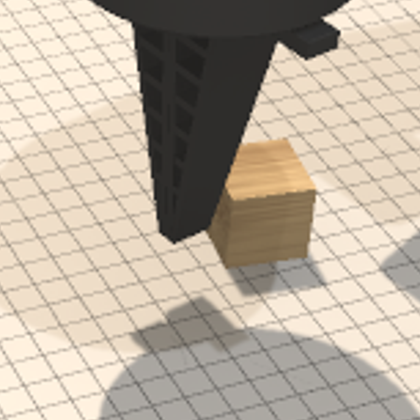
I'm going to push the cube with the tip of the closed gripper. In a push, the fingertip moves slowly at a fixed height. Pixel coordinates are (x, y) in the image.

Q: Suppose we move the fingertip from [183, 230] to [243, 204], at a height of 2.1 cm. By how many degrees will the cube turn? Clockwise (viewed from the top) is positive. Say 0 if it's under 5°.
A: -18
